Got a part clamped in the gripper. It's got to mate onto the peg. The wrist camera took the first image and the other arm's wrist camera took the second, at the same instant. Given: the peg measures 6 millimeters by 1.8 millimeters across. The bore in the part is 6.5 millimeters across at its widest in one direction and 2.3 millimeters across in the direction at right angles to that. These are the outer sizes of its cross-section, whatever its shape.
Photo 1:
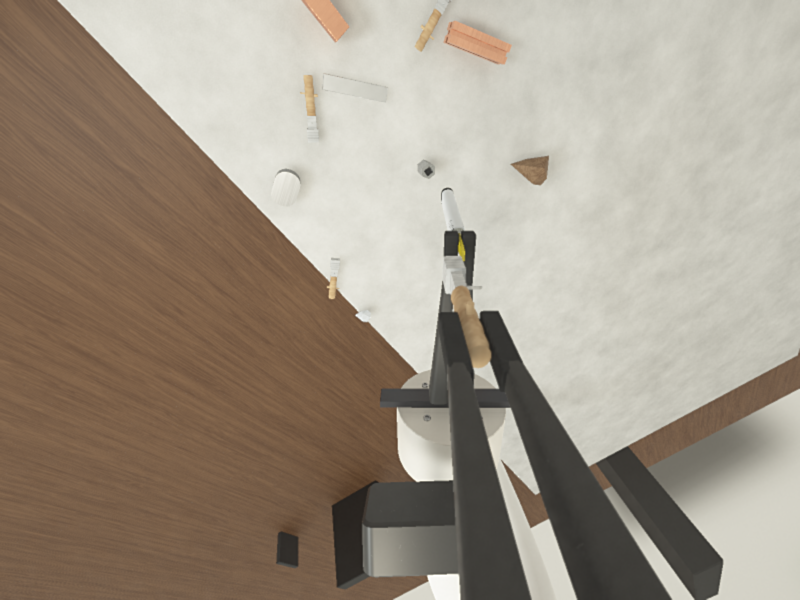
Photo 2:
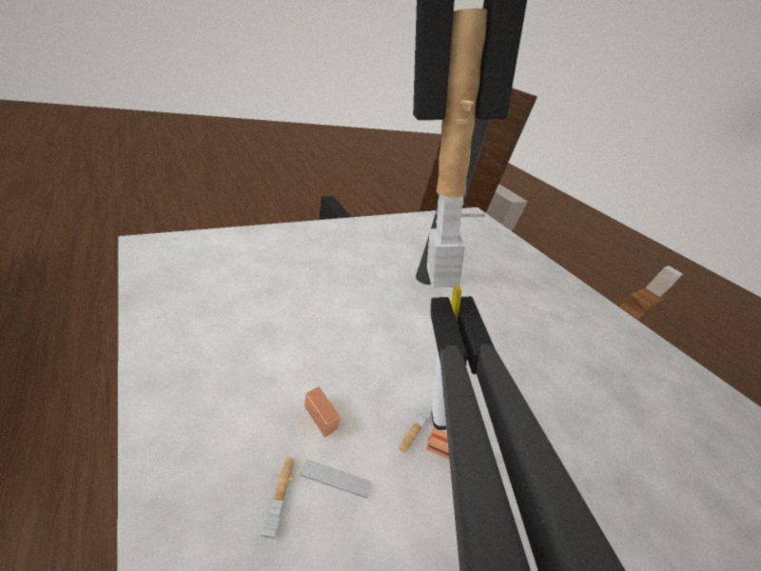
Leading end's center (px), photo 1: (451, 267)
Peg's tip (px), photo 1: (463, 256)
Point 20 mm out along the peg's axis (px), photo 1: (468, 277)
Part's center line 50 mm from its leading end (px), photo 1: (468, 323)
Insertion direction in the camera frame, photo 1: [0.02, -0.57, 0.82]
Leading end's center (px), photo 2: (442, 277)
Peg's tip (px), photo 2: (457, 284)
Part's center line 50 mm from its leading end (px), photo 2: (458, 112)
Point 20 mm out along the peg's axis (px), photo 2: (464, 236)
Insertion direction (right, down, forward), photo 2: [0.04, 0.78, 0.62]
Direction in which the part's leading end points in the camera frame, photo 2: [0.01, 0.84, 0.54]
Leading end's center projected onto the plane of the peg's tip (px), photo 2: (441, 290)
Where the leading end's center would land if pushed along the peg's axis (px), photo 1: (450, 261)

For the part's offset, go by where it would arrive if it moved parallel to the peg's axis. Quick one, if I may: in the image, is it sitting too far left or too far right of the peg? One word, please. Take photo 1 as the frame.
left

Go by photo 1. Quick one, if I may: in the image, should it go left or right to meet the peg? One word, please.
right

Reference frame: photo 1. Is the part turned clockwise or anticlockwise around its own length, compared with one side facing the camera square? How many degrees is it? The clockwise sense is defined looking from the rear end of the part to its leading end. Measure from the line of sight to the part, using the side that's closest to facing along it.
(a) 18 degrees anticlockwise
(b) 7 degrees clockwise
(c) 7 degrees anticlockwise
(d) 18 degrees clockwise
d

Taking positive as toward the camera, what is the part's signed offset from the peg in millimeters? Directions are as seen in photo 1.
-1.3 mm

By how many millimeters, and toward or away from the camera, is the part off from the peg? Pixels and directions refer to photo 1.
1.3 mm away from the camera.

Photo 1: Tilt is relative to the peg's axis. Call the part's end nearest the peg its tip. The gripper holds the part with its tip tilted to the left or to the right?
The tip is tilted to the left.

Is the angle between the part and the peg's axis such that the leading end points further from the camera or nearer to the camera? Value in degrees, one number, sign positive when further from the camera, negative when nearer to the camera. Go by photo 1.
+5

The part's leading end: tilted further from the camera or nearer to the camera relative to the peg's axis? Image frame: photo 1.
Further

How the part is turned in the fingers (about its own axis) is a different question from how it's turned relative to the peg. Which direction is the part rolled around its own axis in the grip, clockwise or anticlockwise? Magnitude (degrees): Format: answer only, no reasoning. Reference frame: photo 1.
0 degrees
